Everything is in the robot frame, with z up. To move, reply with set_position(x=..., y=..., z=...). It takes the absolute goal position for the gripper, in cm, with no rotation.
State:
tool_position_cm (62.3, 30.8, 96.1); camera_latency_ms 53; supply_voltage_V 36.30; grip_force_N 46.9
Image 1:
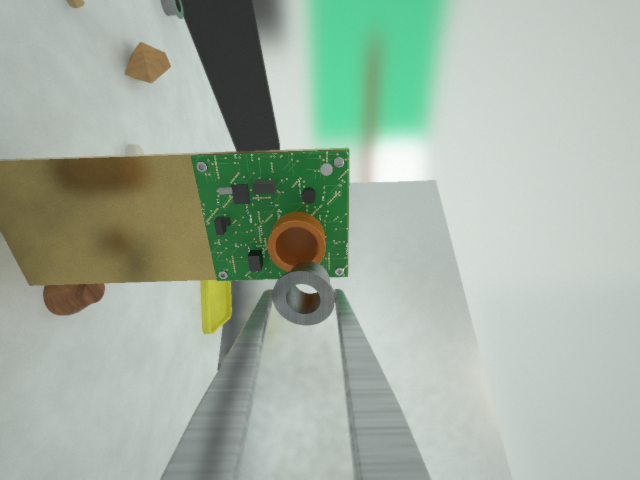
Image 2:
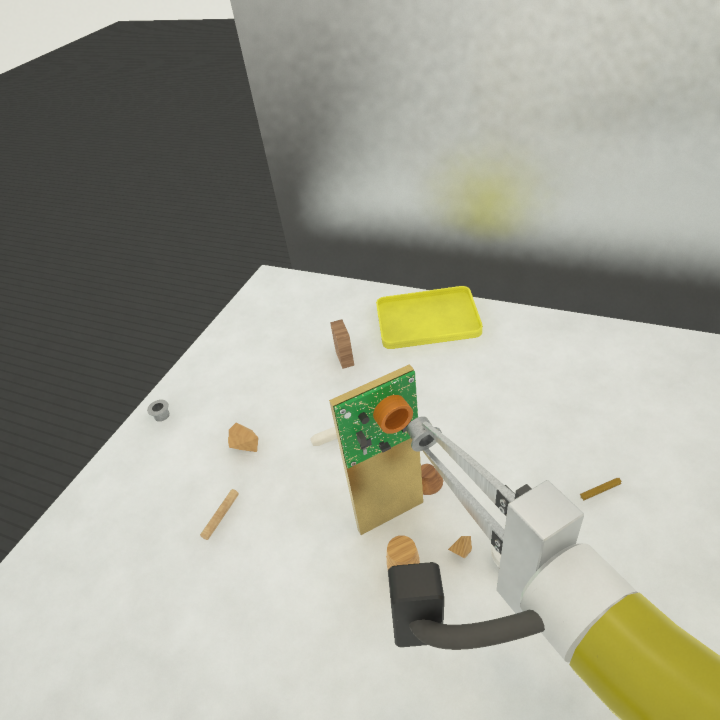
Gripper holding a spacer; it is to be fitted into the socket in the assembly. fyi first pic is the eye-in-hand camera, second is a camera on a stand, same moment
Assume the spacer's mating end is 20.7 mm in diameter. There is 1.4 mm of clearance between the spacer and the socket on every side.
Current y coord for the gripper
30.8
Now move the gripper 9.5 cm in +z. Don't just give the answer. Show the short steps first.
Now at (62.3, 30.8, 96.1)
Move by (0.0, 0.0, 9.5)
x: 62.3 + 0.0 = 62.3
y: 30.8 + 0.0 = 30.8
z: 96.1 + 9.5 = 105.6
Answer: set_position(x=62.3, y=30.8, z=105.6)
